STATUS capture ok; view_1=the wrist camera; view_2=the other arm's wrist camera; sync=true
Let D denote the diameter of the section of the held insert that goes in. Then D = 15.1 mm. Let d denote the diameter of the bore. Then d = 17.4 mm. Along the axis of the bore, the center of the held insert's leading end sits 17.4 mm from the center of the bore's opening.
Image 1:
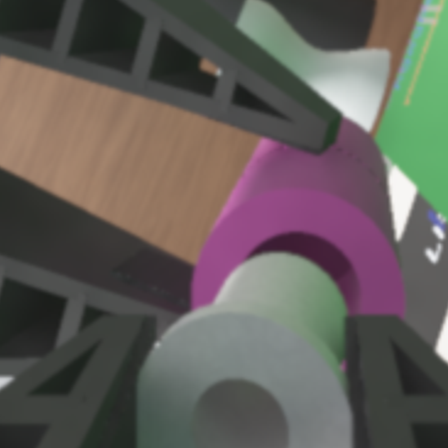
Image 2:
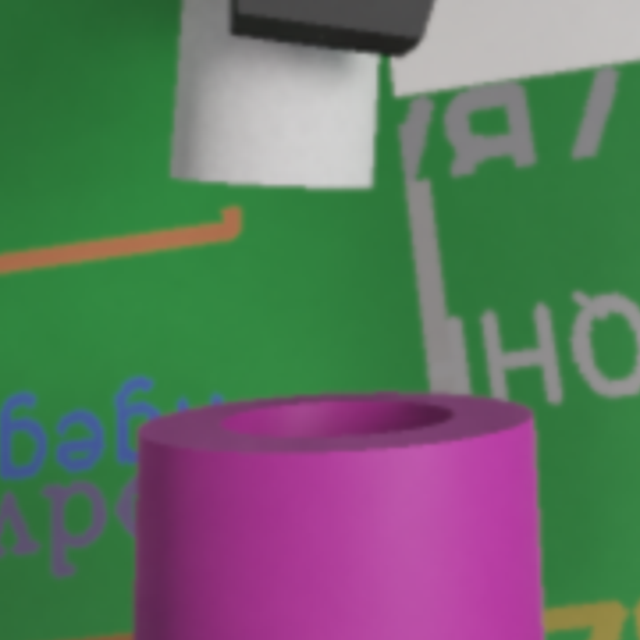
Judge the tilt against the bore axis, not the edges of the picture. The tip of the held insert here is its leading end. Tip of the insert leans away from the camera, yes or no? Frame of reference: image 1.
No
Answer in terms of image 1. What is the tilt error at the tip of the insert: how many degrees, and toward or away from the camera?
4° toward the camera
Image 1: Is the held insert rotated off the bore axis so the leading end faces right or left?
right
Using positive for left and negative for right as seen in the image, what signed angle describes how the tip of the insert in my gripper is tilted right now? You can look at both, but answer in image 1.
-5°
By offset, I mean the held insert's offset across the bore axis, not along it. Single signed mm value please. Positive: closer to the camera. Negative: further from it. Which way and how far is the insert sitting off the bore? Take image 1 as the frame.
5
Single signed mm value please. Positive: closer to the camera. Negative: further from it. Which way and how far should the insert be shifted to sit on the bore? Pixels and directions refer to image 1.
-5
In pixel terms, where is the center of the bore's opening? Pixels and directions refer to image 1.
(297, 298)
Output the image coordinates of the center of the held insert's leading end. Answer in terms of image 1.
(281, 321)
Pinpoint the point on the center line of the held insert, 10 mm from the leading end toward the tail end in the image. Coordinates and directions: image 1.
(261, 374)
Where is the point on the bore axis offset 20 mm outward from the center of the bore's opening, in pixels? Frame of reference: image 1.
(282, 380)
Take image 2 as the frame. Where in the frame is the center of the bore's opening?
(338, 417)
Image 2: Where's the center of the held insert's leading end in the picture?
(272, 181)
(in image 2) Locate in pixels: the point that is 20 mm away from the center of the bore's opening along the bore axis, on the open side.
(335, 147)
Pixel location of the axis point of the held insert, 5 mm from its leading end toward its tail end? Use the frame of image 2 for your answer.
(276, 115)
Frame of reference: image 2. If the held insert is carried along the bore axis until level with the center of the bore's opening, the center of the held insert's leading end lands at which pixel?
(272, 422)
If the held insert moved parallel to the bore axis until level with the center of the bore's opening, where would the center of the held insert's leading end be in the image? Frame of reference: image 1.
(294, 259)
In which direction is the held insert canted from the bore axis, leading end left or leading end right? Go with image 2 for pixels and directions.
left
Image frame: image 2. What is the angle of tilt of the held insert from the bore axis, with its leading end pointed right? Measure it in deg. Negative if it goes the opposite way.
-4
